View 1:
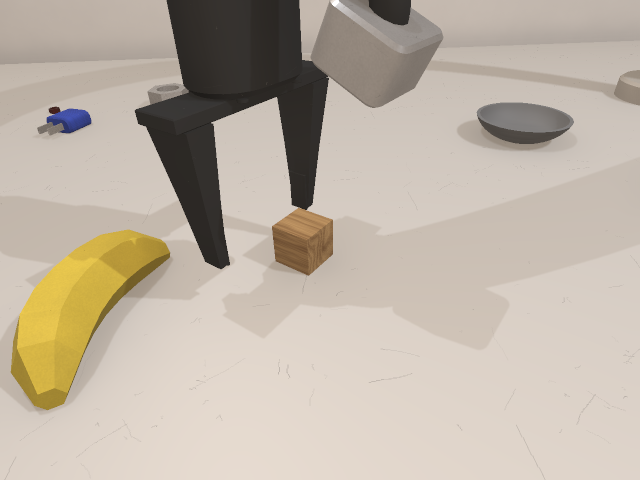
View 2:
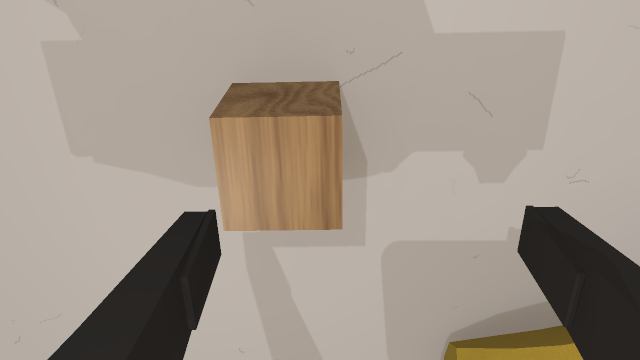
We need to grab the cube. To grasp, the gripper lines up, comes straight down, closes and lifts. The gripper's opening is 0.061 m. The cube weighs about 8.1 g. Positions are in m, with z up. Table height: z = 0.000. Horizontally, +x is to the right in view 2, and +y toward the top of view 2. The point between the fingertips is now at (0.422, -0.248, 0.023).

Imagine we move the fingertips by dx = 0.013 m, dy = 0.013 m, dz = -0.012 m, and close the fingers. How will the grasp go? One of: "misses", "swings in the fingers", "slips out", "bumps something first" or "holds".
bumps something first

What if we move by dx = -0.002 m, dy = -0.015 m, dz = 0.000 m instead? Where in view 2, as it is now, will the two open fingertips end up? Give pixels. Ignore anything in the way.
(214, 289) and (497, 287)
